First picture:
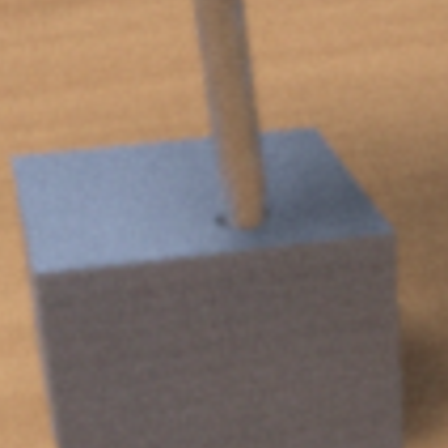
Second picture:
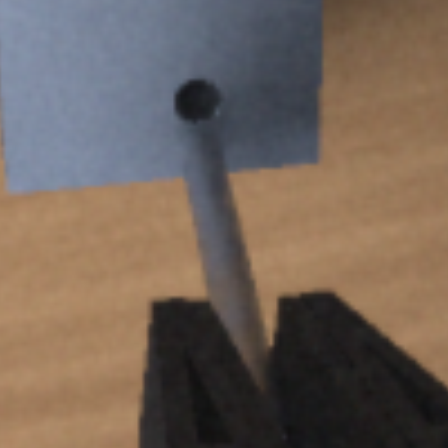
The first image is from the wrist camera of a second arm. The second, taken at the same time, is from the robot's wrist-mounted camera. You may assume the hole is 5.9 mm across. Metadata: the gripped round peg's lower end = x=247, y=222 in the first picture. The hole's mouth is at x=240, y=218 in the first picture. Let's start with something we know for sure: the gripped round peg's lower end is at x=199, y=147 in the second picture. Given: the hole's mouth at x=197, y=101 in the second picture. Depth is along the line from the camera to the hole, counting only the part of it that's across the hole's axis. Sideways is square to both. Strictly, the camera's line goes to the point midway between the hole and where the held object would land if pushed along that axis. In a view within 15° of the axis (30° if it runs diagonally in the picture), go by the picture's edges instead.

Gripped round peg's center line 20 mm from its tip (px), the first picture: x=225, y=52
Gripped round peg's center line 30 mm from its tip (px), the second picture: x=233, y=302
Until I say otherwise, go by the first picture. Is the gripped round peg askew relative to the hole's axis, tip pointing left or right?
Right
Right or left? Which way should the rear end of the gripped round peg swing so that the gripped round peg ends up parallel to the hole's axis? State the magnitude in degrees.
Right, 3°
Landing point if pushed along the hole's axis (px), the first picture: x=248, y=234
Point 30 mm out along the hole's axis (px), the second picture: x=256, y=213
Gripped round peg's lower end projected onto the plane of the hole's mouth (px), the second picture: x=197, y=142
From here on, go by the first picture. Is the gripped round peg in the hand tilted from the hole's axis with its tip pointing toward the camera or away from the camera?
Away
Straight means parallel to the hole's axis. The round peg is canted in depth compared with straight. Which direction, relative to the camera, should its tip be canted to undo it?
Toward the camera
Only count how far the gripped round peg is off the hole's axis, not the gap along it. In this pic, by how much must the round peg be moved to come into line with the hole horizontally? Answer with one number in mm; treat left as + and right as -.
+0.8 mm
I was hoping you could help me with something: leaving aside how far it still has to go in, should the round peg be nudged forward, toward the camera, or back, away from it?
back
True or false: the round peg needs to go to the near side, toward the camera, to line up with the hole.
False
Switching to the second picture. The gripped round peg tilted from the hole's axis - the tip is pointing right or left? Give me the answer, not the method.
Right
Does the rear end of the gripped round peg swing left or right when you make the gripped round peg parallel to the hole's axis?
Right
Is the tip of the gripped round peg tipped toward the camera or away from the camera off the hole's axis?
Toward
